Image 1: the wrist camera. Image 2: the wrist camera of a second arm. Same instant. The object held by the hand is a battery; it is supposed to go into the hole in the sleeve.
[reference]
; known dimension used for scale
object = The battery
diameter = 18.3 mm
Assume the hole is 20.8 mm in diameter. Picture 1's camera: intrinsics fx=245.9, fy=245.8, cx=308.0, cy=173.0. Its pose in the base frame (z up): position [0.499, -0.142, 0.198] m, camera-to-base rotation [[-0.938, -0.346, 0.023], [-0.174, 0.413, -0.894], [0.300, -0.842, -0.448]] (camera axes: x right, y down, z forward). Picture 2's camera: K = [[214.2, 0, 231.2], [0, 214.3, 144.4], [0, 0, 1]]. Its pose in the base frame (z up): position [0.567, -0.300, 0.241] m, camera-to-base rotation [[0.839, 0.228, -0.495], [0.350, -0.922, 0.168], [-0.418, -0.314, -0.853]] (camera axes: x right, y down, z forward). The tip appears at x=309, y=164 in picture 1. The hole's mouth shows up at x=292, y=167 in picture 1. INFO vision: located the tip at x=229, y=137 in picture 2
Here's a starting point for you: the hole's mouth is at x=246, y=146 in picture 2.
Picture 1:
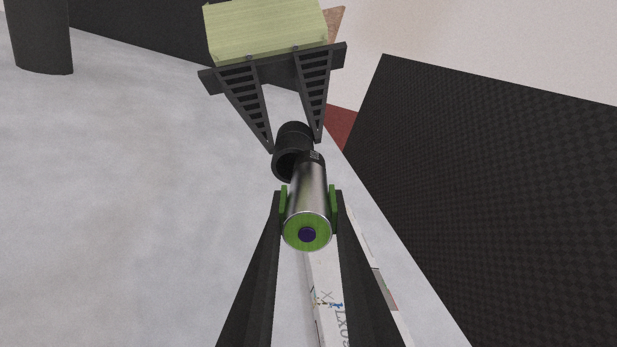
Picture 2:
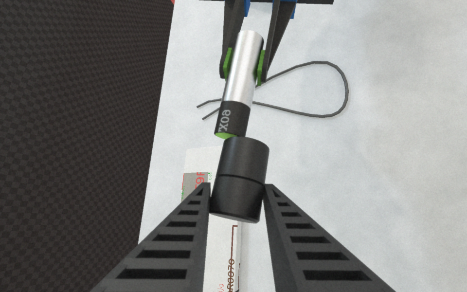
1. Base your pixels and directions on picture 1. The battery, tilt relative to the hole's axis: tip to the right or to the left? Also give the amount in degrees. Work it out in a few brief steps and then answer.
Tip at x=309, y=164
50 mm back along its center line: x=308, y=210
If it were straight, that would be at x=311, y=227
The difference has a component of 4.4 px to the left
At about 2.37 px/mm, that's 4.4 / 2.37 = 1.9 mm
Its back end leans asin(1.9 / 50) = 2° that way, so its tip points to the right
Final answer: 2 degrees right
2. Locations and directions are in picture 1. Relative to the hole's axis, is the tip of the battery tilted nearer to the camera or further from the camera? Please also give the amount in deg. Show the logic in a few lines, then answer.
If it were straight, the battery would be seen about 33° from end-on
It's seen about 22° from end-on
Its back end leans 33 - 22 = 11° nearer to the camera, so its tip points further from the camera
Final answer: 11 degrees further
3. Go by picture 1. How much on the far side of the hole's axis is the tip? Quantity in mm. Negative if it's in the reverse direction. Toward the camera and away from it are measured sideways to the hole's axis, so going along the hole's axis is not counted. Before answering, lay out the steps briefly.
Picture 1: tip at x=309, y=164, hole at x=292, y=167
Picture 2: tip at x=229, y=137, hole at x=246, y=146
Let g be the gap along the axis, d the offset away from picture 1's camera, and s the offset to the right in picture 1
s ≈ 10.2 mm
In picture 1 it looks -2.6 mm out along the axis: 0.56 g + 0.83 d - 0.05 s = -2.6
In picture 2 it looks 3.4 mm out along the axis: 0.92 g - 0.38 d - 0.06 s = 3.4
Solving: g = 2.6 mm, d = -4.3 mm
Final answer: -4.3
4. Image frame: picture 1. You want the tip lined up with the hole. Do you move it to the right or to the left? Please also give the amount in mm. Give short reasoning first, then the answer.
Tip at x=309, y=164, hole at x=292, y=167
Gap along the axis ≈ 2.6 mm
Pushed straight in, it lands at x=309, y=161
Its miss has a component of 16.8 px to the right
Scale that way ≈ 1.64 px/mm
Offset = 16.8 / 1.64 = 10.2 mm
Final answer: 10.2 mm left
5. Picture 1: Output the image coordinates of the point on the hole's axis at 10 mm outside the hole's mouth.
x=292, y=176
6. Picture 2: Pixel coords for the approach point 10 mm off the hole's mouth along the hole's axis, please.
x=249, y=131
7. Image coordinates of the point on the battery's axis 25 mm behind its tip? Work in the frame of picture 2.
x=237, y=97
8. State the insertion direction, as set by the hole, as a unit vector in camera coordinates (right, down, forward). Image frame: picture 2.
[-0.20, 0.90, -0.38]
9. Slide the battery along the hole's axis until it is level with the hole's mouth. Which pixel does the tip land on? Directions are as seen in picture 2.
x=228, y=141
